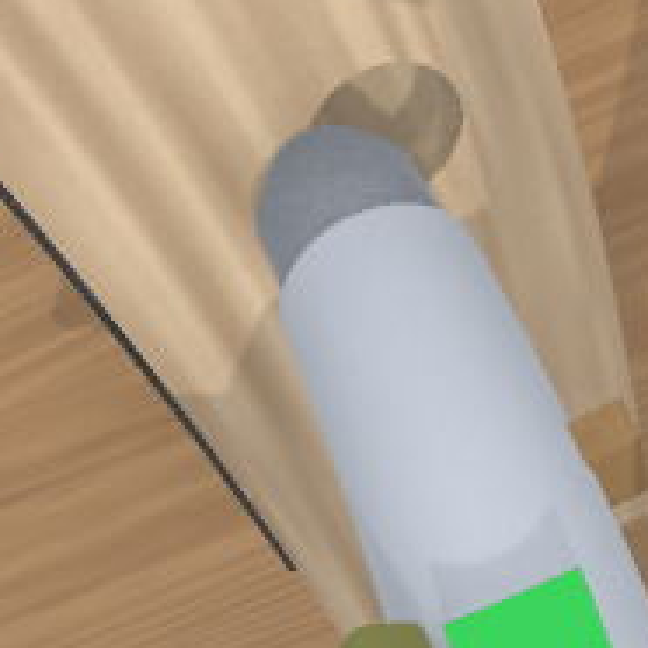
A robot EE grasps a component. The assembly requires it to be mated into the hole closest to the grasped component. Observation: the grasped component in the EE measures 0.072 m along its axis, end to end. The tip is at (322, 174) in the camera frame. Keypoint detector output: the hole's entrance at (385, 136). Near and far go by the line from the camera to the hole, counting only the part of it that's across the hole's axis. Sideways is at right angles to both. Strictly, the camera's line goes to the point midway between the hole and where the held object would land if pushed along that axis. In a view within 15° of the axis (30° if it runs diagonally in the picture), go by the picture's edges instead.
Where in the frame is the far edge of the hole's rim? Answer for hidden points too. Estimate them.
(416, 191)
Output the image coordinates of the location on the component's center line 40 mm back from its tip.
(492, 548)
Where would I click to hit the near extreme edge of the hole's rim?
(349, 78)
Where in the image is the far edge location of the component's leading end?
(346, 211)
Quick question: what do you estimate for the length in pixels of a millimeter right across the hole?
10.8
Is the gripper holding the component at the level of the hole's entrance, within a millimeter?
Yes
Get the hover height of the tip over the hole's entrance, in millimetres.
0.4 mm
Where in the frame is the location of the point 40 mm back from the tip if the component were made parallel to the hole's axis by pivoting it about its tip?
(510, 548)
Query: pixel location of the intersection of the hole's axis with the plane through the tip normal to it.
(386, 139)
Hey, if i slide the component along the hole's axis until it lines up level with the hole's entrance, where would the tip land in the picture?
(320, 172)
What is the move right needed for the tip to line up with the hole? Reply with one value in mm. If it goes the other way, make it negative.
6.8
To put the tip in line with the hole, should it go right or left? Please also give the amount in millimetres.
Right, 6.8 mm
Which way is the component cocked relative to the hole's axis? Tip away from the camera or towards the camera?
Away
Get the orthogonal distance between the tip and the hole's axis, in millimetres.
6.8 mm
